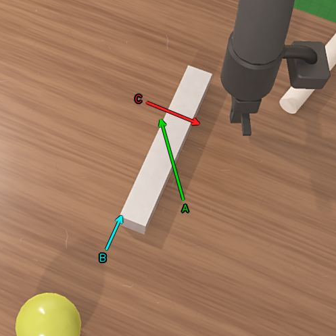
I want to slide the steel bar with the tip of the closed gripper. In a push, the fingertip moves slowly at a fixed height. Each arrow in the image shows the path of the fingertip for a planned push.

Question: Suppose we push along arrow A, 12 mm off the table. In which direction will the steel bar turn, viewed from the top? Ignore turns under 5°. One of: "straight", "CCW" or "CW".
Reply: straight

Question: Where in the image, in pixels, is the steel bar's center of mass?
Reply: [167, 146]

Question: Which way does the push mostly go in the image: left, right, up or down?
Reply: up
